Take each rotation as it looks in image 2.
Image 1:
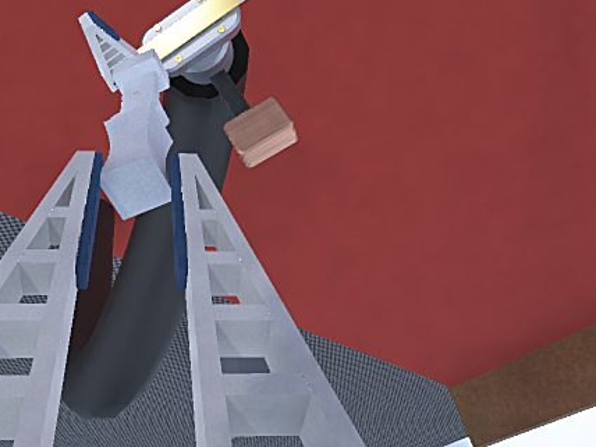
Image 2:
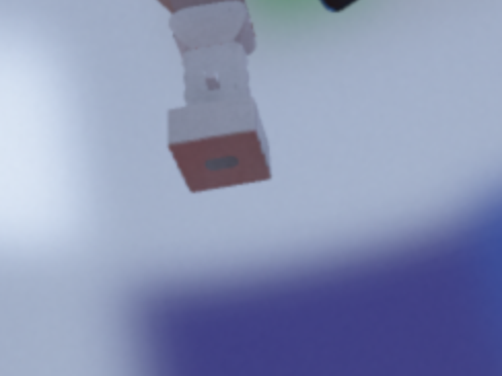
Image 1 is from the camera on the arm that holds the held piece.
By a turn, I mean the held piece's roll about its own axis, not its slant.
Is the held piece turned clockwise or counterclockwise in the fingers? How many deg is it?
clockwise, 28.2°
